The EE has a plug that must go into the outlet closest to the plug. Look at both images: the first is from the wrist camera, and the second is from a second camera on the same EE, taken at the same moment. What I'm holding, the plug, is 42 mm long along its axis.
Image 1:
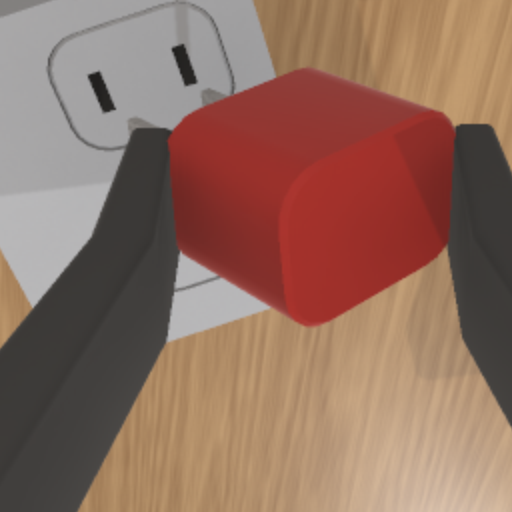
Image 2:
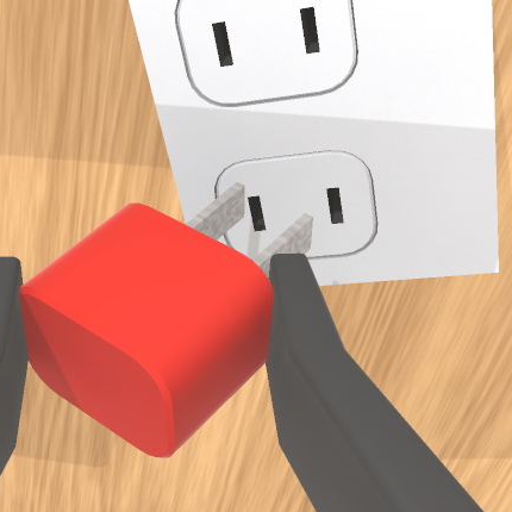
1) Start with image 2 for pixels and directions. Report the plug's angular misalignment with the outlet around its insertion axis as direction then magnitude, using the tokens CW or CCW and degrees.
CW 13
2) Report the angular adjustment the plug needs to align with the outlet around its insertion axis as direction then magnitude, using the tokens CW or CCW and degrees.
CCW 13
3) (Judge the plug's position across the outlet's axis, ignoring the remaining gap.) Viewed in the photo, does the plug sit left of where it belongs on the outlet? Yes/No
Yes
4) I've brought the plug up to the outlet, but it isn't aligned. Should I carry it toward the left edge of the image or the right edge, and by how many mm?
The right edge, 3.1 mm
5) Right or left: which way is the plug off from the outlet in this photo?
It's off to the left.
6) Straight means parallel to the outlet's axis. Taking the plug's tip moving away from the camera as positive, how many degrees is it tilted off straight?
-9°
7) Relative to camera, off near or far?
Near
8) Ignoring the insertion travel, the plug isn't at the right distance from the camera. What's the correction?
Move it farther from the camera.
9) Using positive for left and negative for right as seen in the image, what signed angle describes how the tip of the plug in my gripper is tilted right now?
-30°
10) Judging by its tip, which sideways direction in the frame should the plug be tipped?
Left
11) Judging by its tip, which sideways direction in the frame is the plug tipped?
Right
